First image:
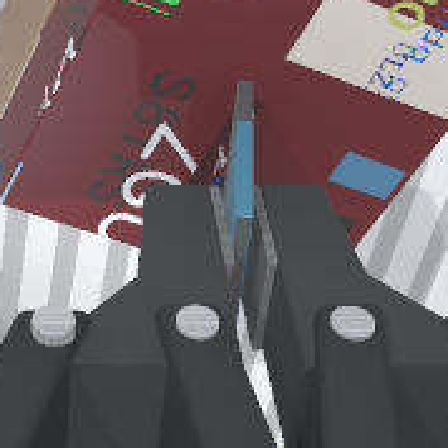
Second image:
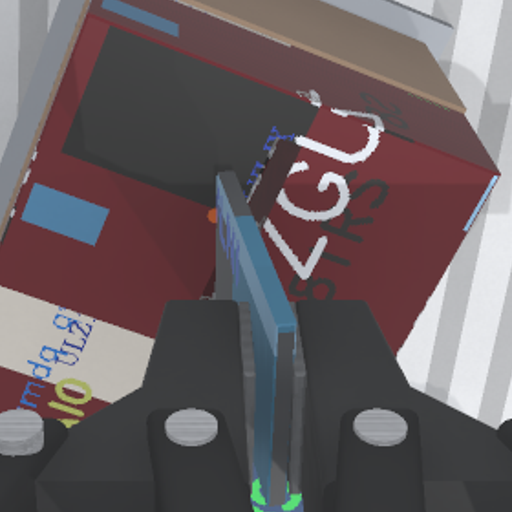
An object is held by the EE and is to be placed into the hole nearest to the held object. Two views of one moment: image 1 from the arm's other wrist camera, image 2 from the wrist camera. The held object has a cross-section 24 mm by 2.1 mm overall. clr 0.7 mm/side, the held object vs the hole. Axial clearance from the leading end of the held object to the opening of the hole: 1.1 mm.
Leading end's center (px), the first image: (235, 153)
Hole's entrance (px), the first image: (210, 166)
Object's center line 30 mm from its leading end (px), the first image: (232, 286)
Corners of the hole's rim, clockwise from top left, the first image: (242, 95), (264, 103), (180, 230), (160, 224)
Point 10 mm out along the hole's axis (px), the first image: (219, 210)
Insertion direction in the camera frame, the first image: [0.00, -0.62, 0.79]
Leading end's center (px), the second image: (223, 253)
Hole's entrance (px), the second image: (248, 226)
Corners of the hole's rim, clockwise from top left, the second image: (276, 136), (302, 146), (222, 310), (198, 302)
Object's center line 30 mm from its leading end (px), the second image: (277, 407)
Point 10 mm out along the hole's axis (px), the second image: (252, 265)
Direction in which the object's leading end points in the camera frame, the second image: [-0.16, -0.47, 0.87]
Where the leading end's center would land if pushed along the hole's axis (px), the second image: (223, 249)
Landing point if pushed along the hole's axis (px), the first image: (234, 148)

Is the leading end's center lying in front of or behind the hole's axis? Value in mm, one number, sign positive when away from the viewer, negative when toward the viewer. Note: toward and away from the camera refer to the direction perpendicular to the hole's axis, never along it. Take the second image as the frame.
3.0

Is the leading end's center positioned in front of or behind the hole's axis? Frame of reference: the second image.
Behind

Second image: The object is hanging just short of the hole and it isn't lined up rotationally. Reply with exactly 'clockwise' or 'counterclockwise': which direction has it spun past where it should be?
counterclockwise

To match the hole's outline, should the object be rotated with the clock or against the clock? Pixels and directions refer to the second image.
with

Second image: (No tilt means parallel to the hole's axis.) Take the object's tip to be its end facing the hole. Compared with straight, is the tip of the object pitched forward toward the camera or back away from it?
The tip is pitched forward toward the camera.

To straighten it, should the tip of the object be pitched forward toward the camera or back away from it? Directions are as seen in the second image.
The tip should be pitched back away from the camera.

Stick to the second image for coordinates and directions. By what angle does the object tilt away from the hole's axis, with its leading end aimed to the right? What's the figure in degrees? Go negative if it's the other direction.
-9

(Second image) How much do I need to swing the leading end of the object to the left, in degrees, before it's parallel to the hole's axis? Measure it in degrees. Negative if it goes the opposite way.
-9

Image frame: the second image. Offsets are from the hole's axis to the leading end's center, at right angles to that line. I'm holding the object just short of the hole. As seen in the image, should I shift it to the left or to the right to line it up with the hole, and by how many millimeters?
To the right, 3.4 mm

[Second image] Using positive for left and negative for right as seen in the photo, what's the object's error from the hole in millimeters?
+3.4 mm
